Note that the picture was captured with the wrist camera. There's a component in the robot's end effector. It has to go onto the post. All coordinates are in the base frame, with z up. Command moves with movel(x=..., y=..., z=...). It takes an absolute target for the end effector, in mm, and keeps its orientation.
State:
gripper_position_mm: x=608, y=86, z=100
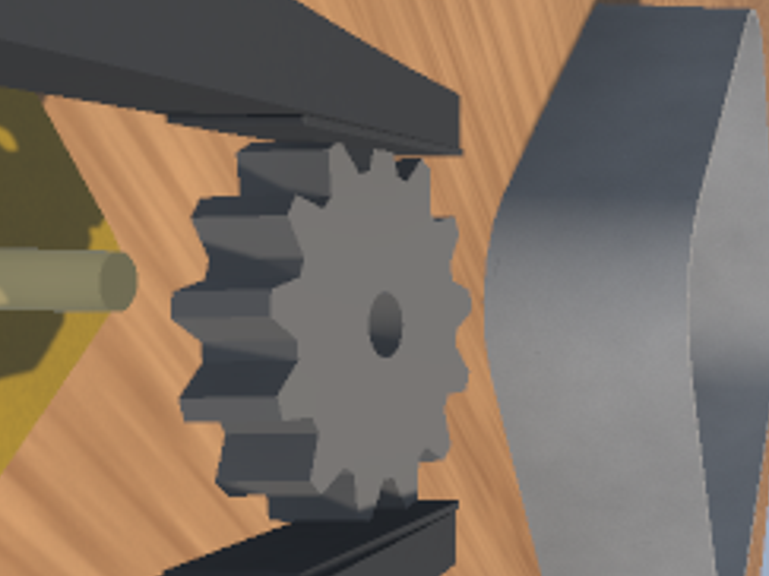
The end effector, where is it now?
x=608, y=86, z=100
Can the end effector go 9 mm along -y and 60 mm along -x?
movel(x=548, y=77, z=100)
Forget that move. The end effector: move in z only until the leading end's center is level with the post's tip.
movel(x=608, y=86, z=83)
